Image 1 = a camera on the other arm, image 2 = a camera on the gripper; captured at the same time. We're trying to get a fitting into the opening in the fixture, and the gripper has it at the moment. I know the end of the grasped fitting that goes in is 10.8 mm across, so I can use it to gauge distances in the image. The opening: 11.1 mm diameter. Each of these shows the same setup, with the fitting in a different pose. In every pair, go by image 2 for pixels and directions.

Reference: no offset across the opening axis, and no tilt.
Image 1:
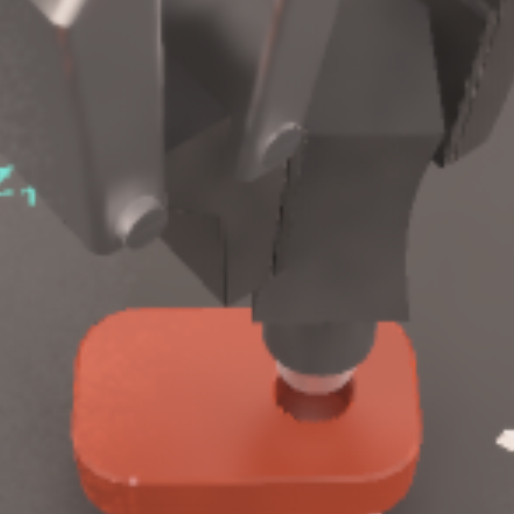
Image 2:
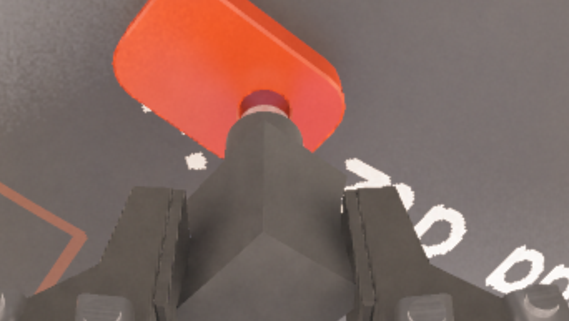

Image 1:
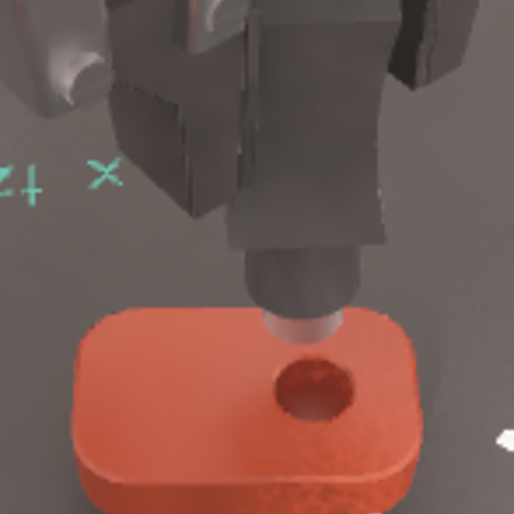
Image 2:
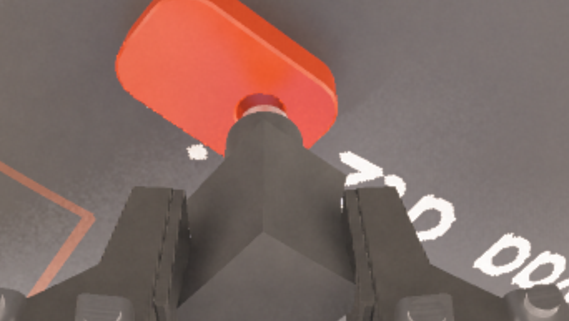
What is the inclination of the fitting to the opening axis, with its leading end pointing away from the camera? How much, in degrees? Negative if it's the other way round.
+6
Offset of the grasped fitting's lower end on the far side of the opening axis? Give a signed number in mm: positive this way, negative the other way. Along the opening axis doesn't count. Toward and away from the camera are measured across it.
-4.4
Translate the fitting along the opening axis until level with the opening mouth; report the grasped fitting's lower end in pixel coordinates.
(265, 99)
